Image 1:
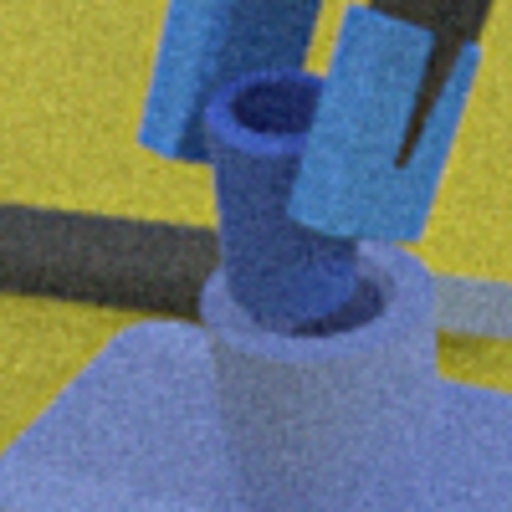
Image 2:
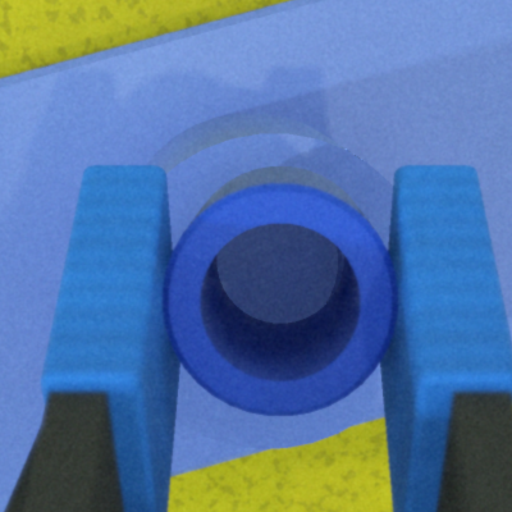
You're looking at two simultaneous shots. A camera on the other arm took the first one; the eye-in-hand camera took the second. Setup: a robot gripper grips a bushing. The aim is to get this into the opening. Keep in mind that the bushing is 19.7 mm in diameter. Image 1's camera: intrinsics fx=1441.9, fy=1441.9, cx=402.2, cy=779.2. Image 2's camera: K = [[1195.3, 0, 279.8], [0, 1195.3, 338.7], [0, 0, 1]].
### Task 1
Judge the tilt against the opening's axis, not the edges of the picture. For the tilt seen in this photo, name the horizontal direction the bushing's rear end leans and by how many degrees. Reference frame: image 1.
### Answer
Right, 2°
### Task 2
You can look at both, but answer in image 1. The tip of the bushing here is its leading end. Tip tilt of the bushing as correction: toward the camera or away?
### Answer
As correction, the tip should be tilted 6° toward the camera.
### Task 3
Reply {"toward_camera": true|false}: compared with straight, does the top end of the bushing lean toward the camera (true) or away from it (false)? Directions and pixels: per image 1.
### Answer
{"toward_camera": true}
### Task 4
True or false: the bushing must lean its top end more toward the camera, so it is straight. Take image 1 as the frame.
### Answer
False
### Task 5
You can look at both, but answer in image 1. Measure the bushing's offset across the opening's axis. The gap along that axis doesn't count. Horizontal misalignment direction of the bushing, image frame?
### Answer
left
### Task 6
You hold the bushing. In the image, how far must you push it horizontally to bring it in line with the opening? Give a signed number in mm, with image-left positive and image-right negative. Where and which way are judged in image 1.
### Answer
-3.6 mm
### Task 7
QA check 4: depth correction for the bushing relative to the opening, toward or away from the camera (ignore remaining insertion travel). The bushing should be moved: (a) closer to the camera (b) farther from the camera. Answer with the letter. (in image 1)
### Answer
b
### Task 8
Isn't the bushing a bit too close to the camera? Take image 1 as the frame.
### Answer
Yes
